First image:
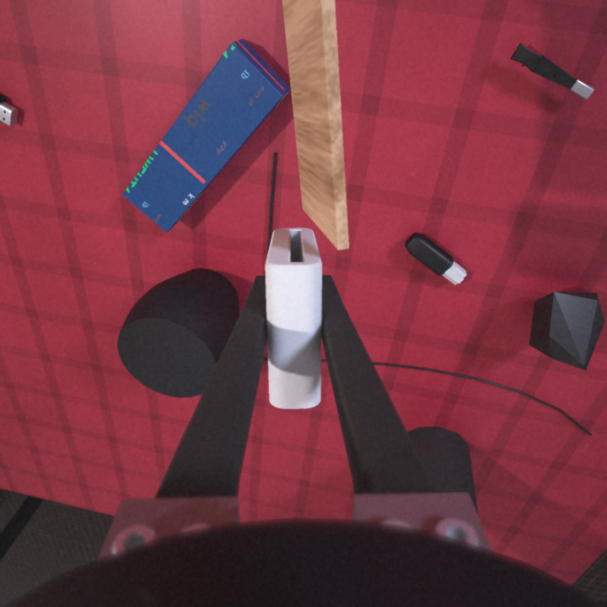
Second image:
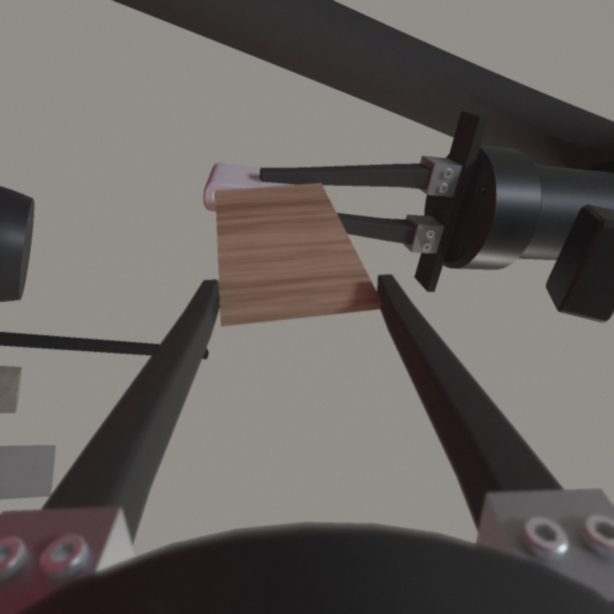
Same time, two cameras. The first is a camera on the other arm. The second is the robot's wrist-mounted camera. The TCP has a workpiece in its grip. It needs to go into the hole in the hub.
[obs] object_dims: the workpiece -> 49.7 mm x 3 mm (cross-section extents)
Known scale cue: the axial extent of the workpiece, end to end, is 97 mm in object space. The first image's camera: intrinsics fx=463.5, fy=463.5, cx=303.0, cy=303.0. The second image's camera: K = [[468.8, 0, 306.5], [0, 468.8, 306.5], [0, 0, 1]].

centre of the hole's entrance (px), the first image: (295, 243)
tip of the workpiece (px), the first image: (322, 226)
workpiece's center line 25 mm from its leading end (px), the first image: (315, 140)
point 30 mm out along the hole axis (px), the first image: (294, 140)
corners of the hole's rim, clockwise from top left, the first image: (290, 229), (300, 229), (303, 261), (290, 261)
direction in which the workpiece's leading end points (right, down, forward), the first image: [0.10, 0.90, 0.42]
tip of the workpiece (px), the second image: (269, 189)
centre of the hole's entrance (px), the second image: (266, 202)
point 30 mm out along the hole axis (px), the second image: (266, 224)
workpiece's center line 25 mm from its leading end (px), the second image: (275, 212)
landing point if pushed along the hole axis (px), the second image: (269, 186)
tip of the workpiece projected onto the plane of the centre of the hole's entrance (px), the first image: (322, 243)
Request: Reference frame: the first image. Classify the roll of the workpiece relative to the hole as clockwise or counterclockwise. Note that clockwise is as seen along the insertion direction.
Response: counterclockwise
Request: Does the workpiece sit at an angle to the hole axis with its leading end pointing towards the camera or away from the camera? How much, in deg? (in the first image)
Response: 6° away
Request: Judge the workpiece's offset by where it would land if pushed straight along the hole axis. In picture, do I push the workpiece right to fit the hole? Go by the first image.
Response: No
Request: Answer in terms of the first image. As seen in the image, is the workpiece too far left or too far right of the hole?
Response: Too far right
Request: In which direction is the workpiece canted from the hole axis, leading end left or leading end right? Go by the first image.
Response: right
